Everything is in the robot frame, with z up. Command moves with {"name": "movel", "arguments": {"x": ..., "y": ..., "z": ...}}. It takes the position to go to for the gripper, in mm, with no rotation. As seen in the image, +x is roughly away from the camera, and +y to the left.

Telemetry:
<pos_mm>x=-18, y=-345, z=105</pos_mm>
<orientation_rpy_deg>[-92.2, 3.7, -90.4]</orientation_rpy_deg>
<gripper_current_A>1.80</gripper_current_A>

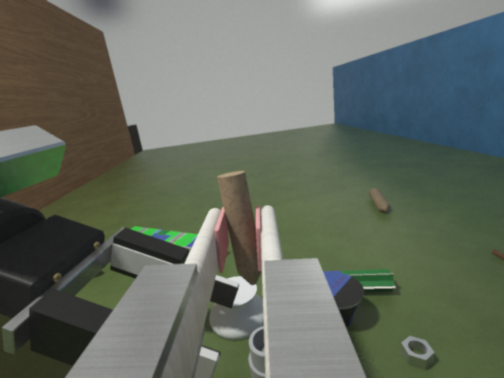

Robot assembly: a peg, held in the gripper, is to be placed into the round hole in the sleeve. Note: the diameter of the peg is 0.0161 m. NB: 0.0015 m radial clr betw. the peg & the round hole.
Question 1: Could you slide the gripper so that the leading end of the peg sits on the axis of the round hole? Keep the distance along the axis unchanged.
{"name": "movel", "arguments": {"x": -20, "y": -349, "z": 105}}
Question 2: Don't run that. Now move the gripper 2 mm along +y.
{"name": "movel", "arguments": {"x": -18, "y": -343, "z": 105}}
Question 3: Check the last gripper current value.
1.80 A
